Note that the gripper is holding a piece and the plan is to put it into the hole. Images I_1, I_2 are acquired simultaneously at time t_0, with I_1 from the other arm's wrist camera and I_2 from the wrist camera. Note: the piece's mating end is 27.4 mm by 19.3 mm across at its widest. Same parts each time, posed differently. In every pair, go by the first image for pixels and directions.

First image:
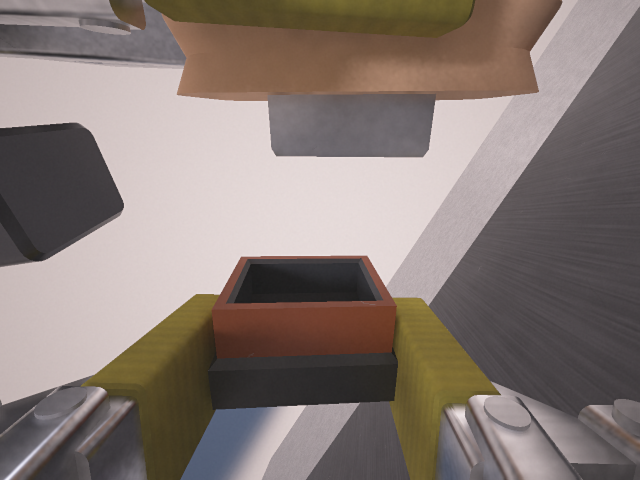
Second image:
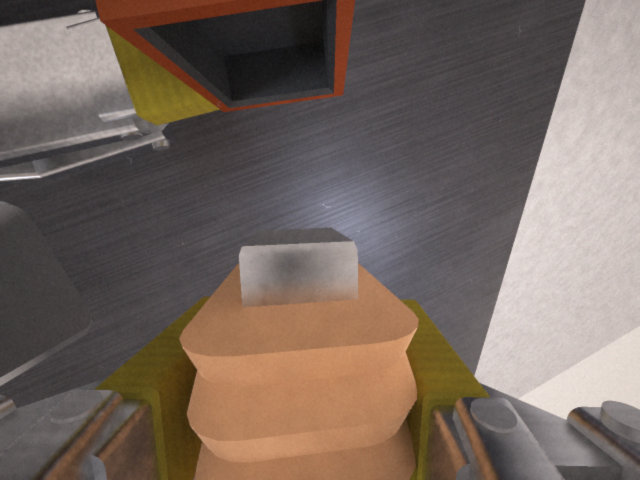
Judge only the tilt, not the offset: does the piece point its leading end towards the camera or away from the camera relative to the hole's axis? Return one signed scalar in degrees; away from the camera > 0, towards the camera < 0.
+5.7

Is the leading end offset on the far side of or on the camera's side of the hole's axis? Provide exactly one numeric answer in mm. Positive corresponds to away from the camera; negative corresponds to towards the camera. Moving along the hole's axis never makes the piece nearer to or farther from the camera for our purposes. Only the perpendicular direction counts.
+0.9

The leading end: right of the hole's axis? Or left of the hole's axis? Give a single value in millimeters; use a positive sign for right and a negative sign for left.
+8.7

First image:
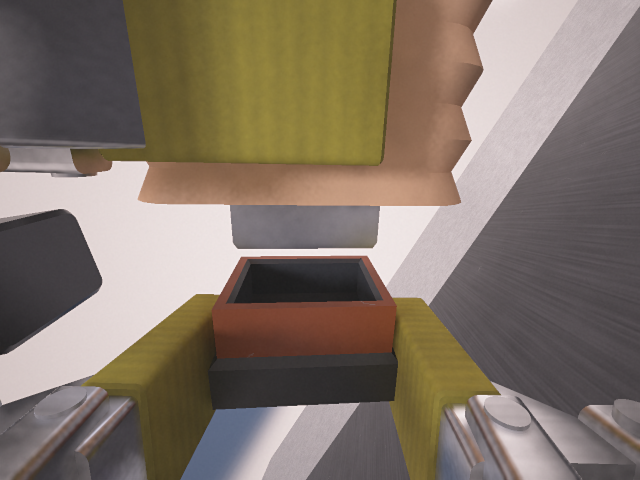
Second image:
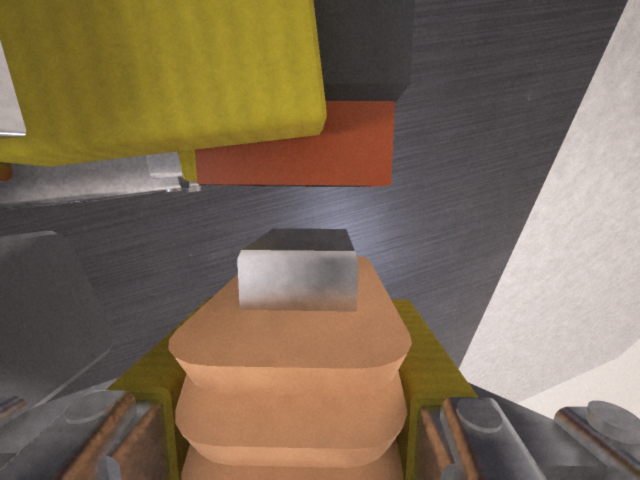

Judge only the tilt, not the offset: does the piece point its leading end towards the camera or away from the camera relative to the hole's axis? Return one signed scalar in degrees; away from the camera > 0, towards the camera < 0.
0.0

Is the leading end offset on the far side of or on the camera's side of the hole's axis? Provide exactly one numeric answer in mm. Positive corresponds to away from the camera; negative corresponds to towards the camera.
0.0

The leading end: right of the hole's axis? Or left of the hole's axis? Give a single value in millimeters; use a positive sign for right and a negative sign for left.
0.0

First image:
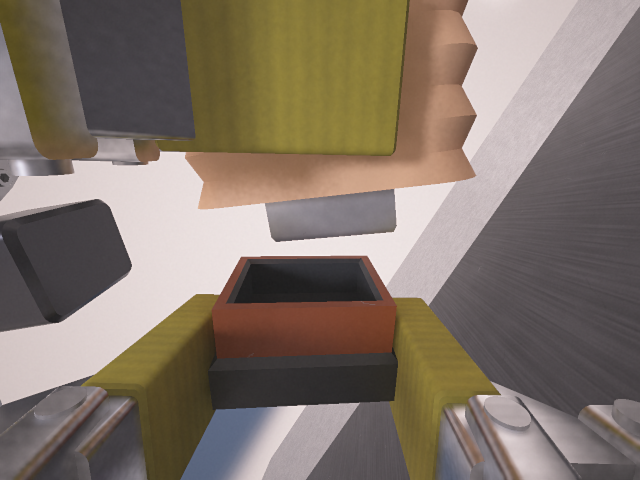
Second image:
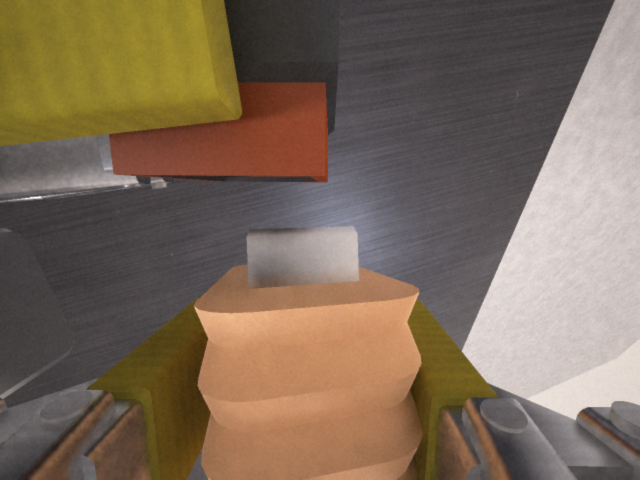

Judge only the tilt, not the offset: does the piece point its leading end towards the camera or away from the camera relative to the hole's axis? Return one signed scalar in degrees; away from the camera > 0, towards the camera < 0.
-2.0

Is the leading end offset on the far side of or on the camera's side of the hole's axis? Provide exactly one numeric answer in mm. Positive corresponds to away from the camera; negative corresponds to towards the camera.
+7.3

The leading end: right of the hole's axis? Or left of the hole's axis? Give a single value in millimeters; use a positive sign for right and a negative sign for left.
+7.3

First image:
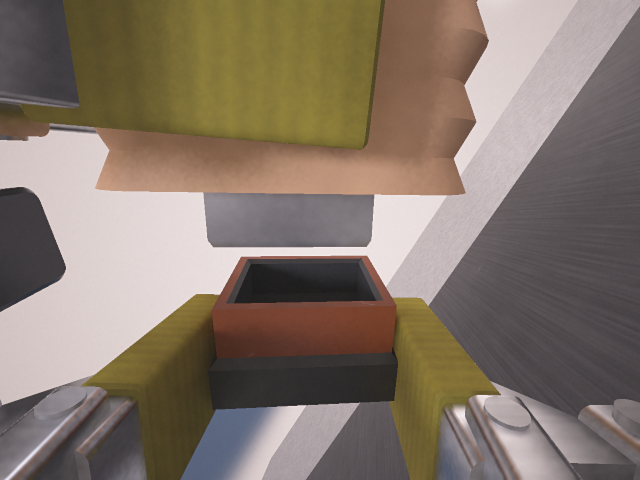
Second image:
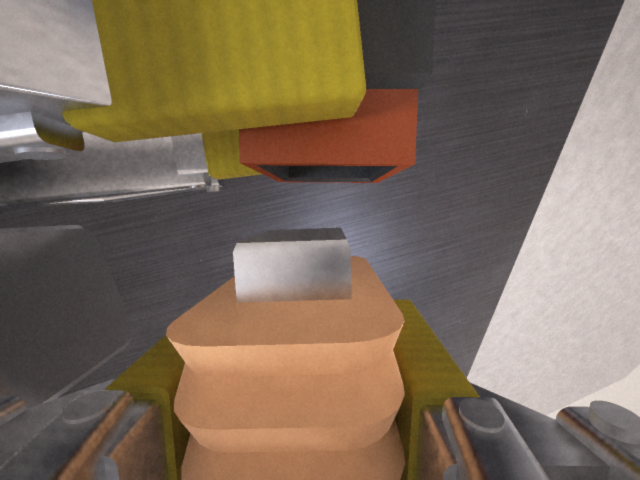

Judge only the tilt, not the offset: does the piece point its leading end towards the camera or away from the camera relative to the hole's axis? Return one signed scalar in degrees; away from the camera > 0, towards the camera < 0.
-2.5

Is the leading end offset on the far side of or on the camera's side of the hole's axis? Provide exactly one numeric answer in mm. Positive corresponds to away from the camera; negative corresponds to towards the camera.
-5.8

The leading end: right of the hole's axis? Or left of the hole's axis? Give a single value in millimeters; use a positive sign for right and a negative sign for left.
-2.7
